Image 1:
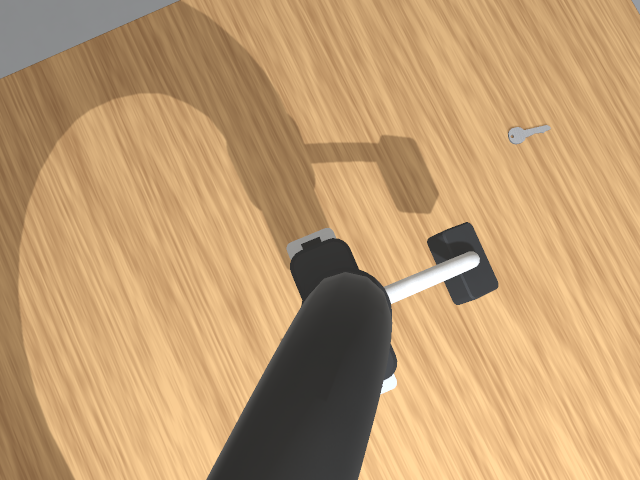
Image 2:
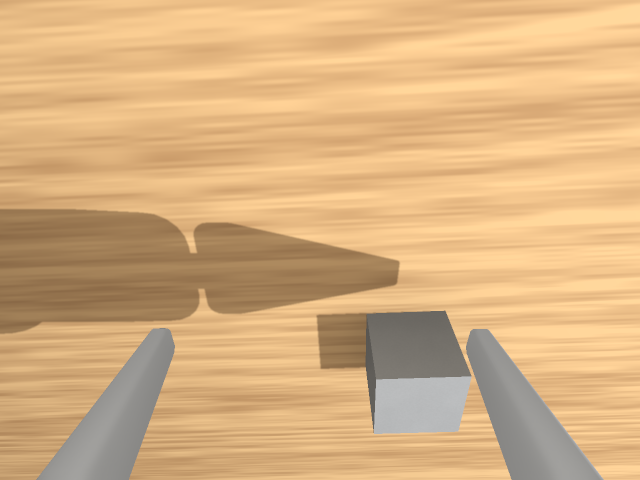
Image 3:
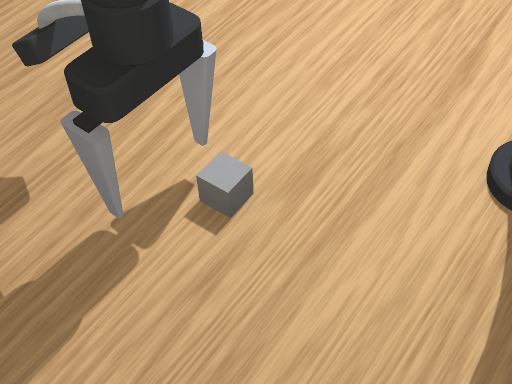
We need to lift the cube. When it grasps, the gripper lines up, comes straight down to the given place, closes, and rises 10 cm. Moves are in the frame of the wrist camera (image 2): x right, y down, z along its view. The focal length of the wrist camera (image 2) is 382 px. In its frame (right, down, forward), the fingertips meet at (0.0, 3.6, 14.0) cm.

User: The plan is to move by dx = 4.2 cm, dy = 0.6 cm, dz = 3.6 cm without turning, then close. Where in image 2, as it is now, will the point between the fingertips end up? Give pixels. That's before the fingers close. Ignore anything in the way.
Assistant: (411, 331)

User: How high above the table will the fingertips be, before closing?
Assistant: 1.2 cm

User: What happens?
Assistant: It's held firmly, and lifts cleanly.

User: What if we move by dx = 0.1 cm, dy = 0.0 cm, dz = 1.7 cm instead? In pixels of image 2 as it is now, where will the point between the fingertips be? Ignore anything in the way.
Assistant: (321, 328)

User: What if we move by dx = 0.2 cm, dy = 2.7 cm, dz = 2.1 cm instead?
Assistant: (325, 390)

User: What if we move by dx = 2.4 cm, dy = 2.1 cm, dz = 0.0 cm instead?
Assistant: (386, 395)

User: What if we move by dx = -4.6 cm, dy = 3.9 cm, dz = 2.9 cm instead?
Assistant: (217, 410)

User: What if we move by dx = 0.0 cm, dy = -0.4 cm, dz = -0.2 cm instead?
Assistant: (320, 328)

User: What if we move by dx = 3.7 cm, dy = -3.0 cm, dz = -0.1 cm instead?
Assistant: (421, 256)
